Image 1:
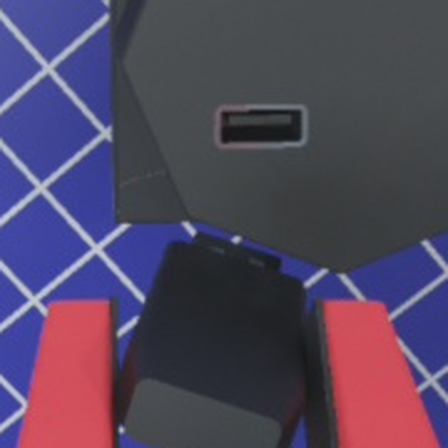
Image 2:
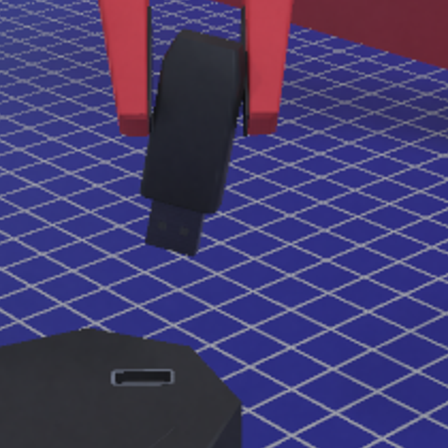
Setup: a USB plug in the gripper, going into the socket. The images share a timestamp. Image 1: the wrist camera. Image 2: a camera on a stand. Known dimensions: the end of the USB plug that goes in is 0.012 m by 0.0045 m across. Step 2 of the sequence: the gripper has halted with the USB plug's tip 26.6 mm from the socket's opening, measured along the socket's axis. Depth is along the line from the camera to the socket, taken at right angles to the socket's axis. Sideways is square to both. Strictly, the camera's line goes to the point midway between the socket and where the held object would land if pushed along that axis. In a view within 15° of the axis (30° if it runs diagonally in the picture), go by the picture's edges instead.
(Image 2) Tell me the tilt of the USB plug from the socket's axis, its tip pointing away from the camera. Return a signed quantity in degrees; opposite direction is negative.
0
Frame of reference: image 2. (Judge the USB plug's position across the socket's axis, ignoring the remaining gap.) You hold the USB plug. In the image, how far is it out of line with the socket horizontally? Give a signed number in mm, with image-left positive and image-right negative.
-7.1 mm
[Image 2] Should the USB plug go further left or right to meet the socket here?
left
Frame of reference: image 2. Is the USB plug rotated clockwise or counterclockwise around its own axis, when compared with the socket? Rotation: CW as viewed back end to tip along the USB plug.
clockwise
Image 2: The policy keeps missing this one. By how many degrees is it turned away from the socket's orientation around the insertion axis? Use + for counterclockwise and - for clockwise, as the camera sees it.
-17°
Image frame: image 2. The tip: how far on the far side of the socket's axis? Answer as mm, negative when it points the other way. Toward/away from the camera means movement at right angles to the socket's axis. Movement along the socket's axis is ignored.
12.2
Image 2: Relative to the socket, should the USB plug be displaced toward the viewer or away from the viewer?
Toward the viewer
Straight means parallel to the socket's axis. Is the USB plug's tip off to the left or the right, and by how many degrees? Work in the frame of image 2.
The left, 10°
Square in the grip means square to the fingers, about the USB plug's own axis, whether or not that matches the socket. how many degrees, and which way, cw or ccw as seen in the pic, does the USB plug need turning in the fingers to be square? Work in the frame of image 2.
15° ccw
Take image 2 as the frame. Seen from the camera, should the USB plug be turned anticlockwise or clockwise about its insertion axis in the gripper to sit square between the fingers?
Anticlockwise
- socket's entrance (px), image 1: [261, 126]
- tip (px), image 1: [233, 258]
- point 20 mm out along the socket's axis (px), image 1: [281, 157]
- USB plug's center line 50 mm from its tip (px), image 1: [202, 425]
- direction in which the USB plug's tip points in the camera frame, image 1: [0.18, -0.28, 0.94]
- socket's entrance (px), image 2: [142, 377]
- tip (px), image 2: [171, 247]
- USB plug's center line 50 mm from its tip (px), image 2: [209, 43]
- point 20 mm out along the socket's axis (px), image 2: [141, 298]
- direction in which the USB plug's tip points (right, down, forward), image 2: [-0.16, 0.94, 0.31]
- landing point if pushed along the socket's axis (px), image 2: [173, 350]
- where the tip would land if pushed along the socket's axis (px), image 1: [213, 203]
